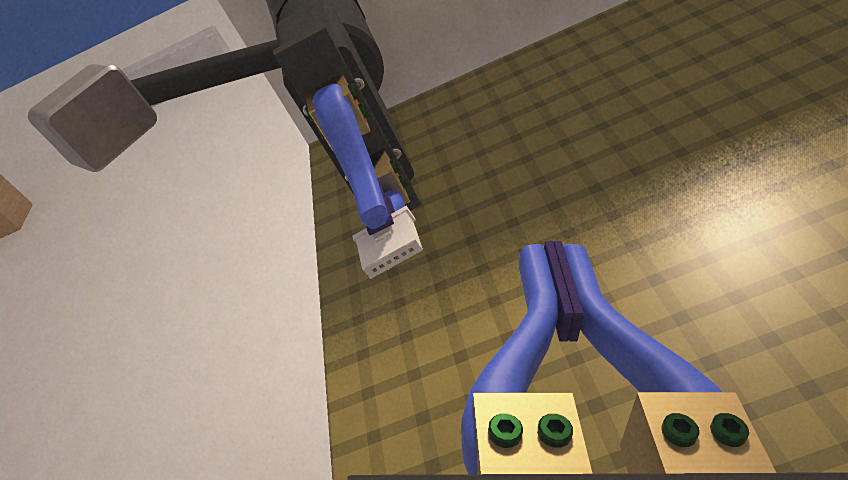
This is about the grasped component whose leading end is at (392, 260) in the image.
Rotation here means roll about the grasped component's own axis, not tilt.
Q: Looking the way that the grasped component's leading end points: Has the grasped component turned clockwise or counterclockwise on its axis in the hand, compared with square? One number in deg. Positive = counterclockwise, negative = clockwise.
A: -5
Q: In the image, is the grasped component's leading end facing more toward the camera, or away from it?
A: toward
